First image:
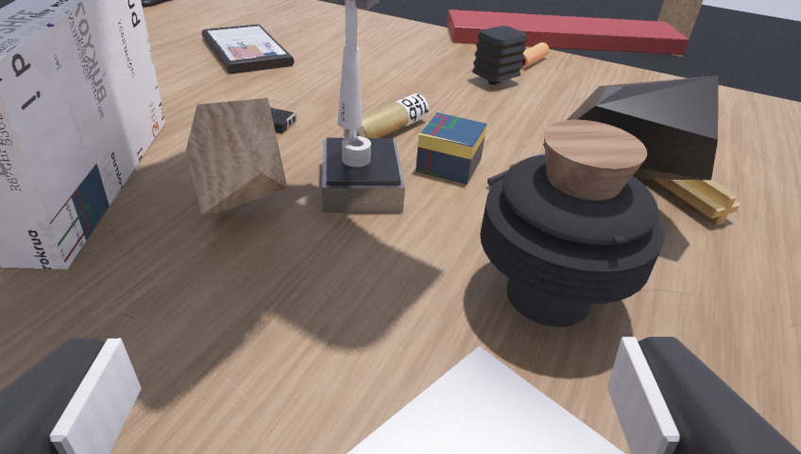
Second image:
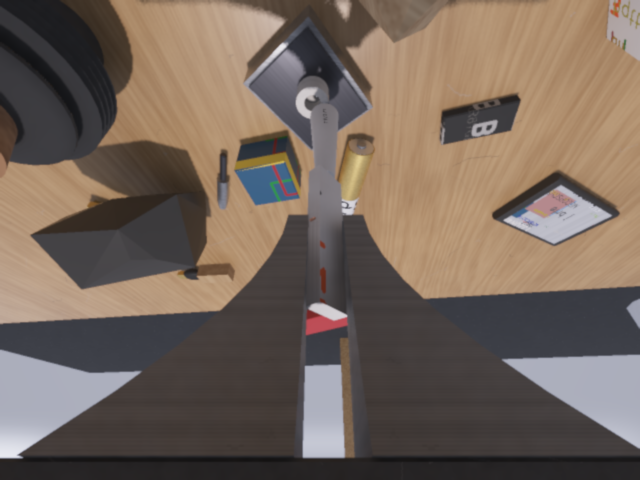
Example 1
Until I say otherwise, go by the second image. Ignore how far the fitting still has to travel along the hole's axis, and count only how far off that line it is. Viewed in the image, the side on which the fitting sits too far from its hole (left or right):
Right
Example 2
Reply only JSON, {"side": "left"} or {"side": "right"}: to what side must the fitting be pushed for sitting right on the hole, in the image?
{"side": "left"}
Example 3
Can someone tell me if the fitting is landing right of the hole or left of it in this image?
It's landing right of it.
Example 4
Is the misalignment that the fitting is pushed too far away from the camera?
Yes
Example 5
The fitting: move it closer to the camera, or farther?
Closer
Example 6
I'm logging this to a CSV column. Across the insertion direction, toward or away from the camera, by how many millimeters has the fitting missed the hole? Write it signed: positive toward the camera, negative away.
-1.1
